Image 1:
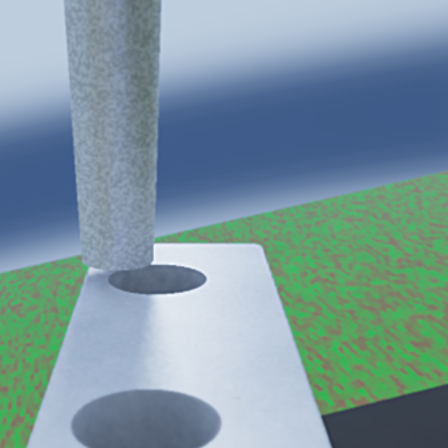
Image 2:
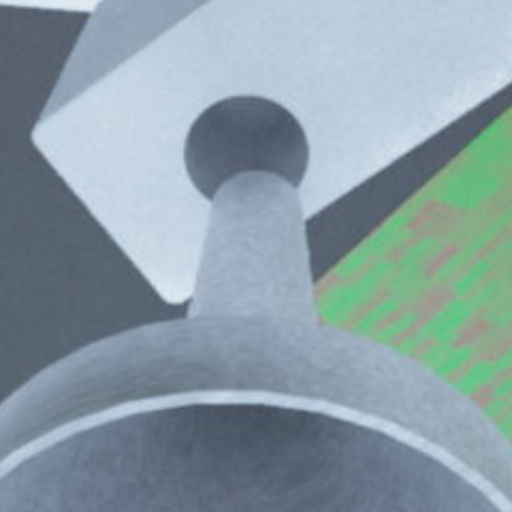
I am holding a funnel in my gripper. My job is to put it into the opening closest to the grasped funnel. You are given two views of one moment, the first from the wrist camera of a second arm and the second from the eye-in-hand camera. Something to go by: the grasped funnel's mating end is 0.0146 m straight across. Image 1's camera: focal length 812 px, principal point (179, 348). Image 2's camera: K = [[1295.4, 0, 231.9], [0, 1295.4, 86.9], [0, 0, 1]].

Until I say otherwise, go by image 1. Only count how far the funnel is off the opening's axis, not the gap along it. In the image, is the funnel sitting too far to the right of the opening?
No

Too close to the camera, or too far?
Too far.

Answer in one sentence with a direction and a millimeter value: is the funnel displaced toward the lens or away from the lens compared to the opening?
It is displaced 4 mm away from the lens.

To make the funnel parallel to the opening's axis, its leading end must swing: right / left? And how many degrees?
Right, 0.6 degrees

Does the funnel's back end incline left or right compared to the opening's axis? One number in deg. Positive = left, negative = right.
-0.6
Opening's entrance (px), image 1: (157, 278)
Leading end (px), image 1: (118, 260)
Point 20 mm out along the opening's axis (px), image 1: (156, 153)
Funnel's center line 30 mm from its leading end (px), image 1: (114, 67)
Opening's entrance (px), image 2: (246, 154)
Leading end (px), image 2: (256, 213)
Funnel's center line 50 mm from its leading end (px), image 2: (247, 431)
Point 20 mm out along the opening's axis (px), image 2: (244, 217)
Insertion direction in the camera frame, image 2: [0.02, -0.30, 0.95]
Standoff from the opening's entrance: 2 mm
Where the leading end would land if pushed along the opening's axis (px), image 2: (256, 206)
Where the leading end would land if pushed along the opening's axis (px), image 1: (118, 272)

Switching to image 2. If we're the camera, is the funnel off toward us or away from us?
away from us

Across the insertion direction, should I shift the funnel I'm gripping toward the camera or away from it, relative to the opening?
I should shift it toward the camera.
